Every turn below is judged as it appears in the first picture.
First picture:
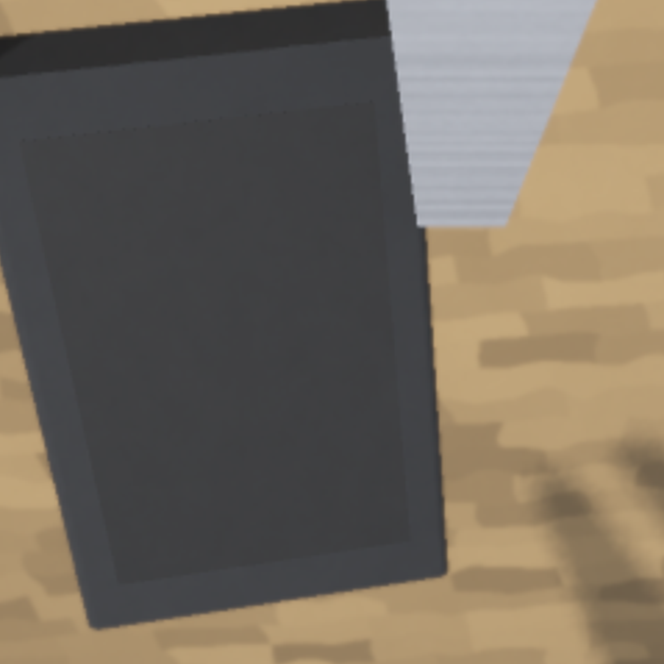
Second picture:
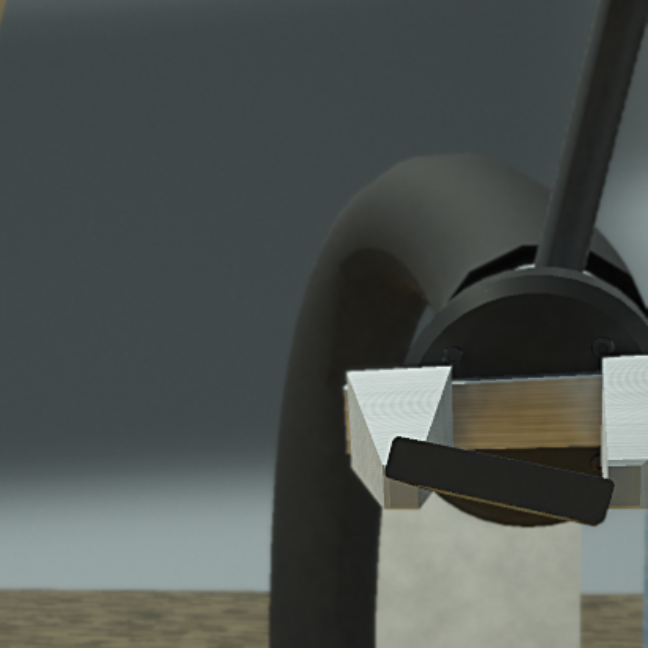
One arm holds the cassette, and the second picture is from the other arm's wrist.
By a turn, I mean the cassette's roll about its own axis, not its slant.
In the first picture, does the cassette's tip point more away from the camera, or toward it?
Away
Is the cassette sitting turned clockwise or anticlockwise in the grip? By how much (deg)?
Anticlockwise, 14°
